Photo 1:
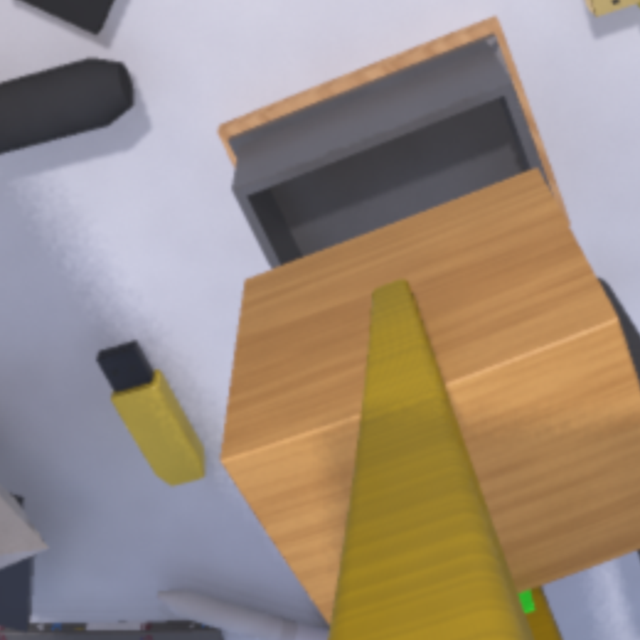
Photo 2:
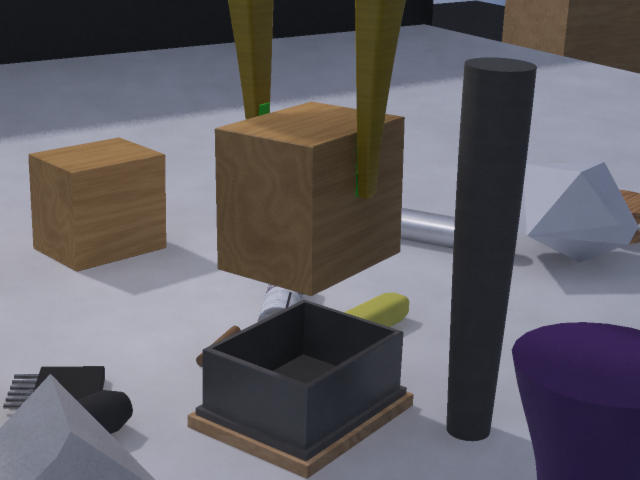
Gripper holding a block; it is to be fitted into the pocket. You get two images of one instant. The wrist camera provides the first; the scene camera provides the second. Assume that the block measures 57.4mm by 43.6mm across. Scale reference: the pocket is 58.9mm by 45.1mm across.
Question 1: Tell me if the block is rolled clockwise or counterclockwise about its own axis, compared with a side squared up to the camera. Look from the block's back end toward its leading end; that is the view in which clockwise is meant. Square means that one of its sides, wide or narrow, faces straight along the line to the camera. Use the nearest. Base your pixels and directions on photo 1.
Counterclockwise
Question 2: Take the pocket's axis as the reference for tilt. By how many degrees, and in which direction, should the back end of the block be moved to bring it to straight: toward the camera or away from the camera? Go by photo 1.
1.7°, away from the camera
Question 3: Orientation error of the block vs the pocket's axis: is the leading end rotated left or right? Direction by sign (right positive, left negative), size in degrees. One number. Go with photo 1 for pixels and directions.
+0.4
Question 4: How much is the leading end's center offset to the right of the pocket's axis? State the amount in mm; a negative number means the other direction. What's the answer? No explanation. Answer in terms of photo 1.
0
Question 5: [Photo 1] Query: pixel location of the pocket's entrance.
(411, 233)
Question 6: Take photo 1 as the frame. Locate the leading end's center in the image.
(430, 319)
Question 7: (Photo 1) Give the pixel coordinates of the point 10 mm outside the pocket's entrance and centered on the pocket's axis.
(416, 255)
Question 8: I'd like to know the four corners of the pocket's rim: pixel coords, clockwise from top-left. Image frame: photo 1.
(246, 196), (504, 95), (566, 267), (328, 356)
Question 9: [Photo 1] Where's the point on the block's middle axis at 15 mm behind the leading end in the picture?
(439, 361)
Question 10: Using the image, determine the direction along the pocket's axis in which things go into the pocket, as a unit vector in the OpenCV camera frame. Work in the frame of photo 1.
[-0.10, -0.35, 0.93]
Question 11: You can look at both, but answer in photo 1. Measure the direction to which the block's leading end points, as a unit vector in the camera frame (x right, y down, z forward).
[-0.09, -0.33, 0.94]
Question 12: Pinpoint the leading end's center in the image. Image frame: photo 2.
(310, 261)
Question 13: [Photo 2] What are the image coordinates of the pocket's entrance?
(305, 339)
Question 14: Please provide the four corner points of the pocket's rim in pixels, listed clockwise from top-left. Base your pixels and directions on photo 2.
(211, 348), (304, 302), (395, 331), (306, 383)
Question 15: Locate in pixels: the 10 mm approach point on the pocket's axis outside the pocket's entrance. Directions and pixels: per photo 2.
(306, 316)
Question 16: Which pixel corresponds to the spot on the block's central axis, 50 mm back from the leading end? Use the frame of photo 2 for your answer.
(311, 132)
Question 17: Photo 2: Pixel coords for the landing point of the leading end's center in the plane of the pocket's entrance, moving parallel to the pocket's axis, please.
(308, 340)
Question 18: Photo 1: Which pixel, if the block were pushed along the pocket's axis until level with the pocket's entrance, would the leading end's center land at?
(413, 239)
